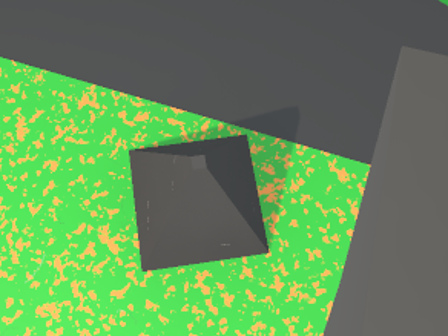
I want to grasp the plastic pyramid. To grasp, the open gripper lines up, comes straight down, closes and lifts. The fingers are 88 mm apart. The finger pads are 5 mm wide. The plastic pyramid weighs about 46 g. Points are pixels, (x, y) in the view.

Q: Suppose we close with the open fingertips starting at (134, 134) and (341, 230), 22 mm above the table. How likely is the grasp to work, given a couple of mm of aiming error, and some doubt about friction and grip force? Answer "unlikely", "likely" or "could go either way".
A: could go either way
